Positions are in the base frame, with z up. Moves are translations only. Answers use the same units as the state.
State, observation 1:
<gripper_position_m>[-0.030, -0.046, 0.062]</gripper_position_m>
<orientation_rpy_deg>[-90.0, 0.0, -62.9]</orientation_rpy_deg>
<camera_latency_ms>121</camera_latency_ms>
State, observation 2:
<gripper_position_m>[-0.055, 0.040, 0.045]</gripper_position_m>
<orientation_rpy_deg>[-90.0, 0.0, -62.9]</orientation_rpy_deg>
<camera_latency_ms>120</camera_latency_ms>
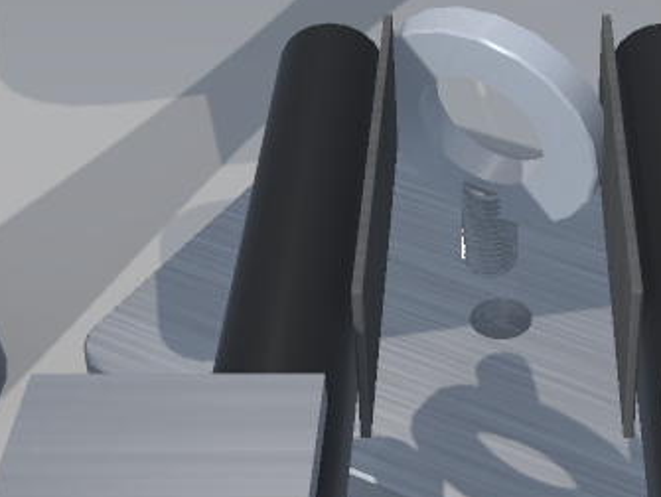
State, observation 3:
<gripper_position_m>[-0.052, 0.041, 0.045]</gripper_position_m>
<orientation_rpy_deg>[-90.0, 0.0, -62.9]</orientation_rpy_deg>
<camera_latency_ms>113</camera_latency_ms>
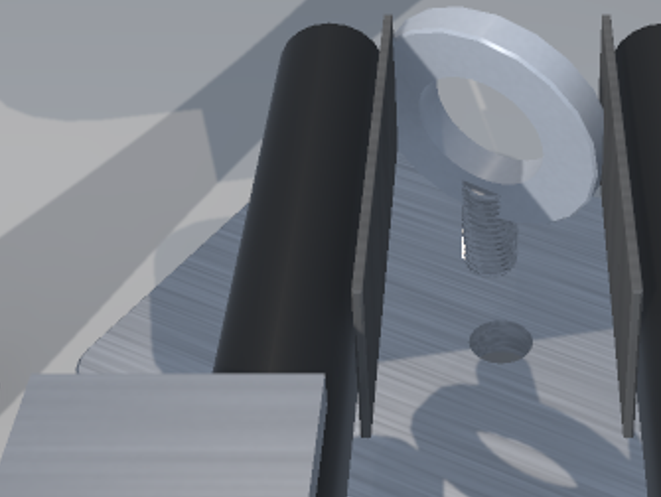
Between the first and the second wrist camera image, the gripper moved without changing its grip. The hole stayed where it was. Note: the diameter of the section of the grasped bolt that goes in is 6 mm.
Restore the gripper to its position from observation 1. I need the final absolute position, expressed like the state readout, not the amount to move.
[-0.030, -0.046, 0.062]
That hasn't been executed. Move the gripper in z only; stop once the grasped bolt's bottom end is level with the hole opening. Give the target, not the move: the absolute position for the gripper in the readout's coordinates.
[-0.052, 0.041, 0.033]
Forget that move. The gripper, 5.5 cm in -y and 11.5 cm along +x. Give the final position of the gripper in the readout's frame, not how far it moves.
[0.063, -0.014, 0.045]
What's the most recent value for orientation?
[-90.0, 0.0, -62.9]
